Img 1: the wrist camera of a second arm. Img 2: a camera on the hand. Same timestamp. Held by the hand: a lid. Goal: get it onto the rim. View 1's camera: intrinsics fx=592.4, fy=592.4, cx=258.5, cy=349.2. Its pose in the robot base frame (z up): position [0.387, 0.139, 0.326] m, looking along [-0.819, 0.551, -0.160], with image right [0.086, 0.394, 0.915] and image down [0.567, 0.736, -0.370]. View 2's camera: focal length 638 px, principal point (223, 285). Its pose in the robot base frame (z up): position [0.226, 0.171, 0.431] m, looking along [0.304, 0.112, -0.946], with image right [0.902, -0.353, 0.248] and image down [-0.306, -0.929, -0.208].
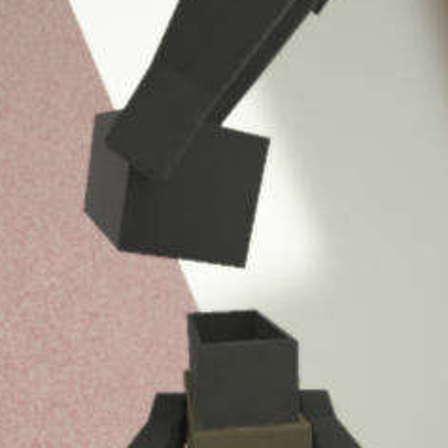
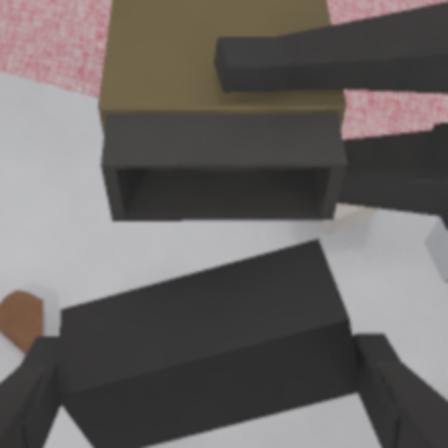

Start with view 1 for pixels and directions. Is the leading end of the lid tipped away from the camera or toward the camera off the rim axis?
Away
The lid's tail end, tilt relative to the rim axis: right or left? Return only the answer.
Right
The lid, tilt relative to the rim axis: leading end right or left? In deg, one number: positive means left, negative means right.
12.6
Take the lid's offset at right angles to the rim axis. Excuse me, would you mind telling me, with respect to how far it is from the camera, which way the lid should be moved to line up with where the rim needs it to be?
Nearer the camera
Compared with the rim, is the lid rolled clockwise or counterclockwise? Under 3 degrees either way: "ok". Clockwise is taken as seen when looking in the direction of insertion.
Counterclockwise
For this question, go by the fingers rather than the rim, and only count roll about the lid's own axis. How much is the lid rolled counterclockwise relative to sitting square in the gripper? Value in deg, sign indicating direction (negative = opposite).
13.9
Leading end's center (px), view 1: (151, 236)
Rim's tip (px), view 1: (232, 324)
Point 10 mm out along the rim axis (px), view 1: (230, 279)
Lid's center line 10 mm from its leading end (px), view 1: (158, 190)
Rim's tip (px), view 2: (223, 194)
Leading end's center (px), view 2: (202, 309)
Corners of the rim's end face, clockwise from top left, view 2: (100, 164), (347, 163), (333, 220), (112, 221)
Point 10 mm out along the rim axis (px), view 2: (224, 229)
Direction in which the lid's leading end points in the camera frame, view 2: [-0.14, -0.68, 0.72]
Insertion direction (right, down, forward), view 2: [-0.02, -0.83, 0.56]
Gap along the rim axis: 19.7 mm
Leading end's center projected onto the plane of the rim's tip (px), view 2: (202, 240)
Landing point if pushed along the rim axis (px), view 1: (157, 325)
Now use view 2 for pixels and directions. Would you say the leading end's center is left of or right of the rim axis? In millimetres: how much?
5.1 mm left
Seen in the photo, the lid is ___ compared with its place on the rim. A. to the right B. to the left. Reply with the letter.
B
